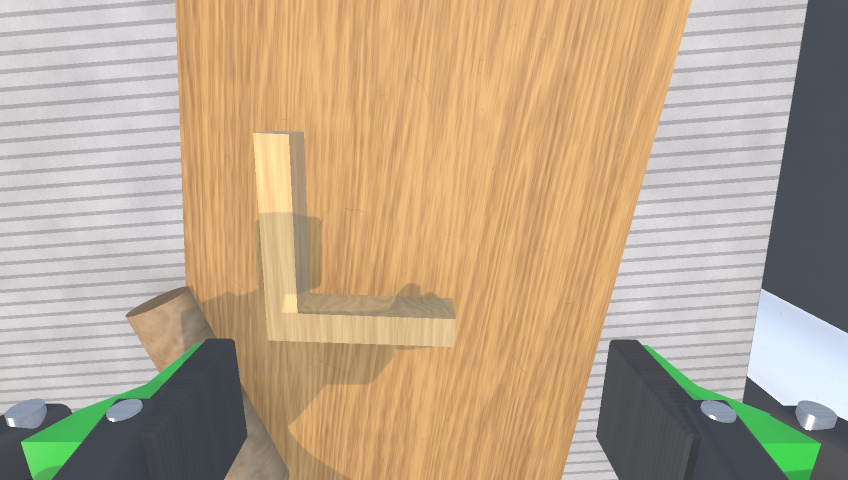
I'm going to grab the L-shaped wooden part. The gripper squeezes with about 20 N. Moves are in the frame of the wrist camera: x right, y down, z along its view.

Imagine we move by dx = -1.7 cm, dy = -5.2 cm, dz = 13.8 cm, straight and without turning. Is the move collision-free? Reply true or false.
true
